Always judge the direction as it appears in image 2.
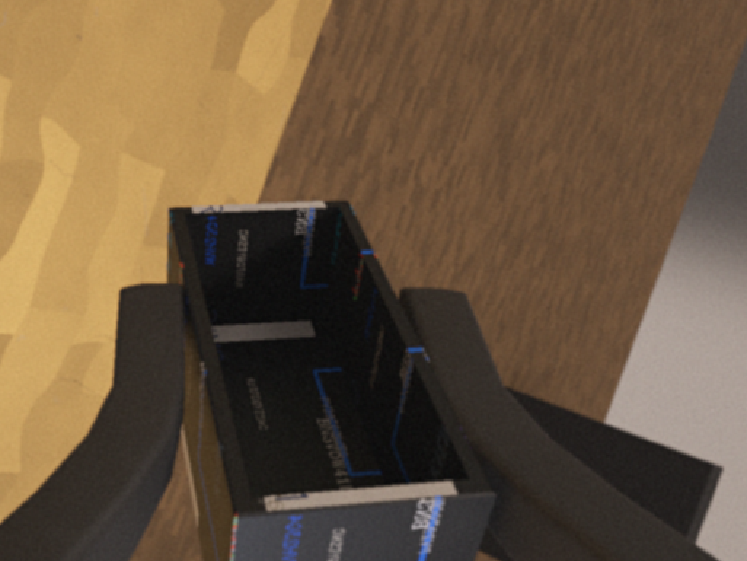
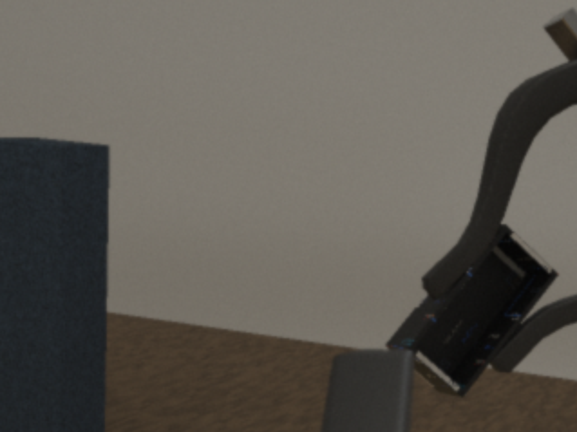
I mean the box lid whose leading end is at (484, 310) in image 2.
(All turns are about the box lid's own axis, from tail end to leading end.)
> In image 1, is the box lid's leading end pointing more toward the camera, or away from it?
Toward
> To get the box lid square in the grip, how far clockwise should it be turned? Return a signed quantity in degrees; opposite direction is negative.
7
